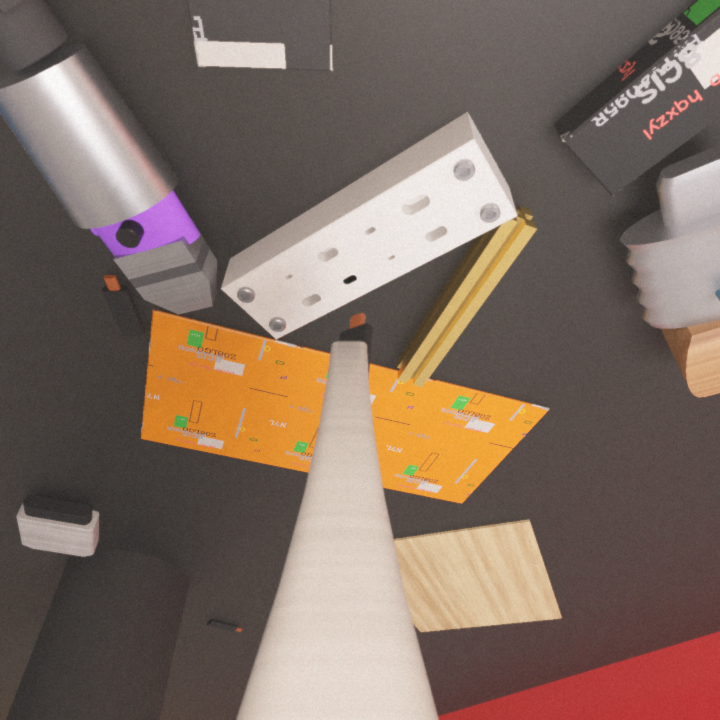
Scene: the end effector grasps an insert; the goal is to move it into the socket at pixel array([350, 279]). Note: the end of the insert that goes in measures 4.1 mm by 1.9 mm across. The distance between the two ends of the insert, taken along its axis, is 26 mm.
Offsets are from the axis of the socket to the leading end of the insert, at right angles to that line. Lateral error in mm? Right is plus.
2.7 mm
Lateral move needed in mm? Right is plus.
-2.7 mm
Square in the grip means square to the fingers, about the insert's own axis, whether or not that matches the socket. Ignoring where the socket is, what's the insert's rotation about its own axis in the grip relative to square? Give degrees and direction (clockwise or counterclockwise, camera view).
31° counterclockwise
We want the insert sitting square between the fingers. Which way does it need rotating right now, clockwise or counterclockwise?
It needs rotating clockwise, by 31°.
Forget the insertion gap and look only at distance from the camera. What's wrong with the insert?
Too close to the camera.
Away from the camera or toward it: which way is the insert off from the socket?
toward
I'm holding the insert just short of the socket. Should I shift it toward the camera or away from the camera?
I should shift it away from the camera.
